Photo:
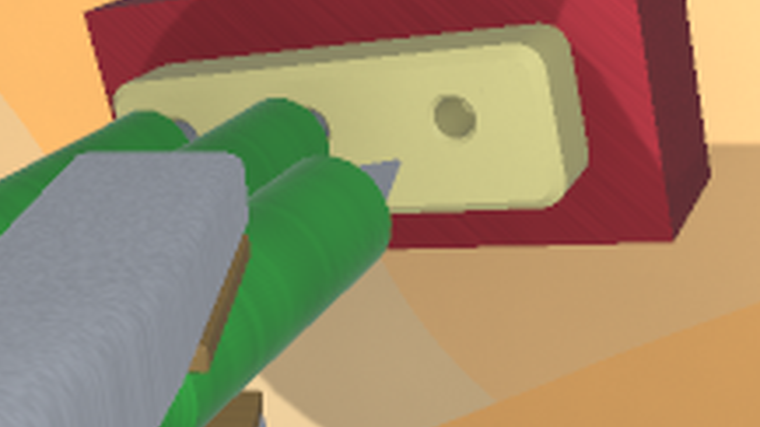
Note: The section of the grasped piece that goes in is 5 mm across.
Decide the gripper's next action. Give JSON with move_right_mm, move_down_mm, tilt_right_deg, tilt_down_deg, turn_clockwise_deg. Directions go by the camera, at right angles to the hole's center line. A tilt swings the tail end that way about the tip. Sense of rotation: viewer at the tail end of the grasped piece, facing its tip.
{"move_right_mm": 0.1, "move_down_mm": 0.1, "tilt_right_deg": 0, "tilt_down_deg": 0, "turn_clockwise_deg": 0}
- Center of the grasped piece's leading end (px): (397, 162)
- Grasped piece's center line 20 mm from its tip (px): (311, 233)
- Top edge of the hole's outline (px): (451, 99)
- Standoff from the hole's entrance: 15.6 mm
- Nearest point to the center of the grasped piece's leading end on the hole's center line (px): (398, 163)
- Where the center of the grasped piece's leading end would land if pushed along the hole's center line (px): (451, 118)
